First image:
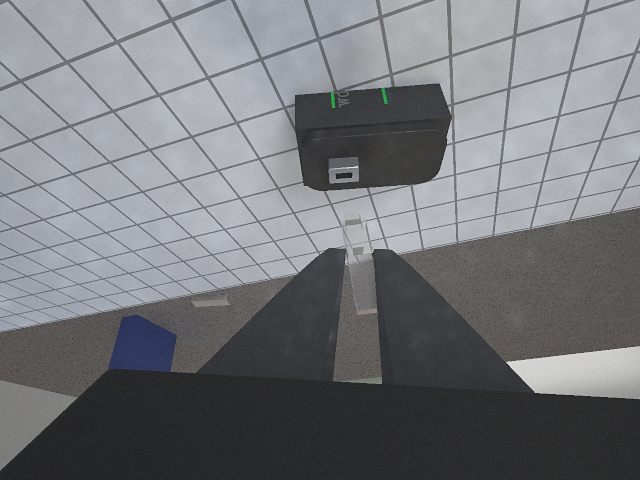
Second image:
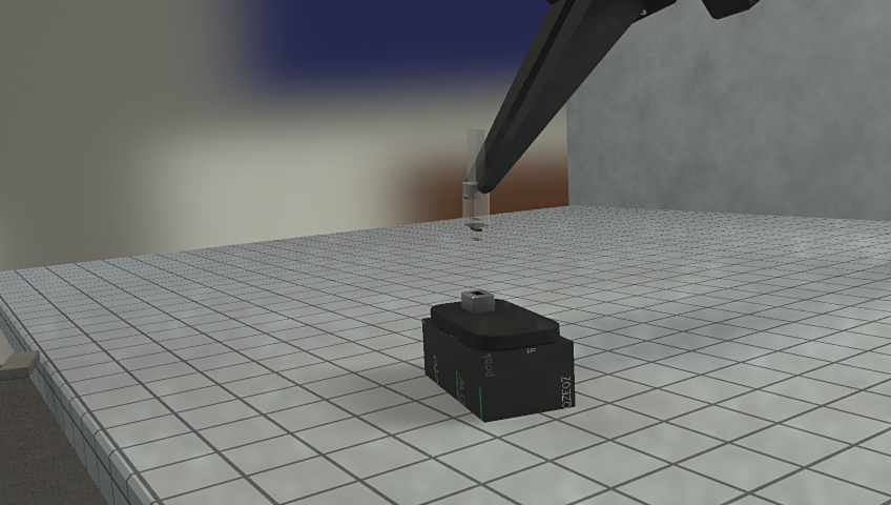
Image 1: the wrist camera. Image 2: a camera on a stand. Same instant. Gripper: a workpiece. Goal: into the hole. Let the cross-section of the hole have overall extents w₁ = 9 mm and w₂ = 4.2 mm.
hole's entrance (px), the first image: (344, 175)
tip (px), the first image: (351, 214)
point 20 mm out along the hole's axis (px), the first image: (346, 204)
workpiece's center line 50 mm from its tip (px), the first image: (369, 304)
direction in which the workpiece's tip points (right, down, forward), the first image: [-0.11, -0.81, 0.57]
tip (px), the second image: (476, 239)
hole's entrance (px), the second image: (477, 293)
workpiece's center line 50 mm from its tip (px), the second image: (475, 135)
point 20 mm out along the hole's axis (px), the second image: (475, 253)
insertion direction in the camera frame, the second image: [0.05, 0.99, 0.14]
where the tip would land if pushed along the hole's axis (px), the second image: (478, 293)
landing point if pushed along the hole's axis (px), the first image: (347, 175)
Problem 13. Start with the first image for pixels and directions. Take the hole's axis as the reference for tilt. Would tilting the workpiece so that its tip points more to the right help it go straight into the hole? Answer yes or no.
yes
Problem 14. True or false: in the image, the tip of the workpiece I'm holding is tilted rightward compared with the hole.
False
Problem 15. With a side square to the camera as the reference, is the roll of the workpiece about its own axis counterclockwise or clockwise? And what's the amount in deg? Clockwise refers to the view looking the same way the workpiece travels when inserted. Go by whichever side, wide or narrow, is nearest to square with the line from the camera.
clockwise, 7 degrees
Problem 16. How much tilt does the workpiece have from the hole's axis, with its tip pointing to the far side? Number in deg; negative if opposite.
1
